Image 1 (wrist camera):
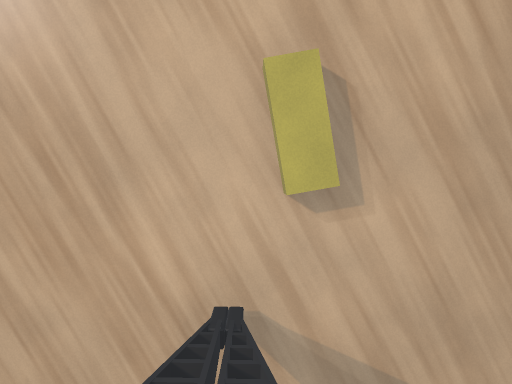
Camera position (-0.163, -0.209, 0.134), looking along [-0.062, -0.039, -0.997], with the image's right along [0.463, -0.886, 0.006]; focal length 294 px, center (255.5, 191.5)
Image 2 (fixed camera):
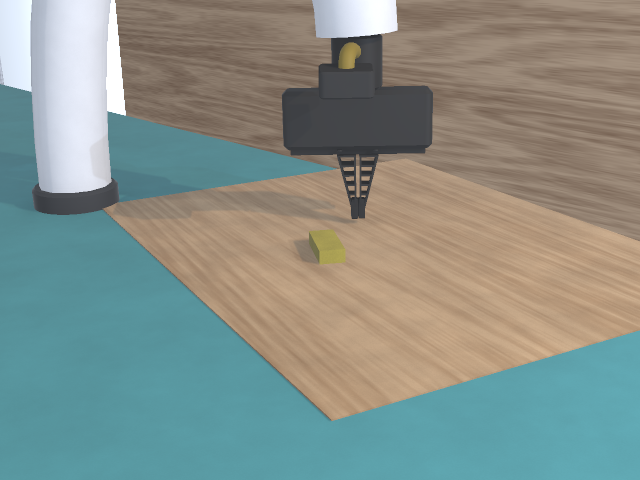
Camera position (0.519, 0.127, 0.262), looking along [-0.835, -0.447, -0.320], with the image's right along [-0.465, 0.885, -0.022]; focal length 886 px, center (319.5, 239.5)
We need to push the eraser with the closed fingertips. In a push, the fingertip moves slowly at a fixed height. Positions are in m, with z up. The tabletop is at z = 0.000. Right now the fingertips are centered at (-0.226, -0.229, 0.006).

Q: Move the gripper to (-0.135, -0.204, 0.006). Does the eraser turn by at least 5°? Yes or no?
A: Yes
